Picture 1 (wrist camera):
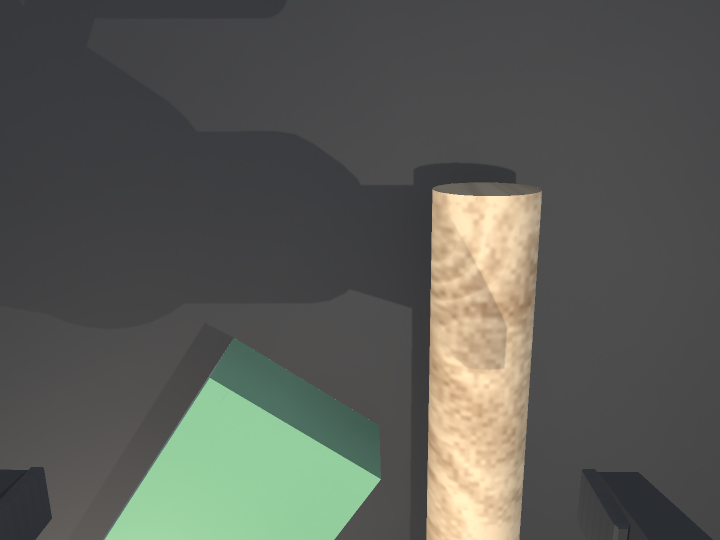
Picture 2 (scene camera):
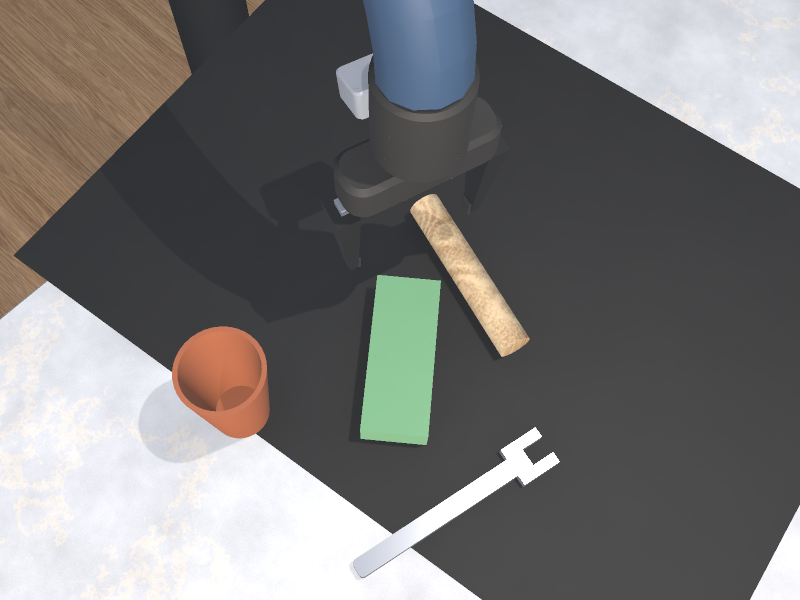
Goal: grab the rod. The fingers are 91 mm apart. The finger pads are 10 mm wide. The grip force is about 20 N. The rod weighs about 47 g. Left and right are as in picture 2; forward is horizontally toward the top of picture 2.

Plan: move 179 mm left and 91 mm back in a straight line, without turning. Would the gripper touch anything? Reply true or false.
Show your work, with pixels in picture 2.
Path of the gripper's tip: (411, 234) to (160, 347)
Height above the table: 71 mm to 71 mm
Nothing is in the way.
Answer: false
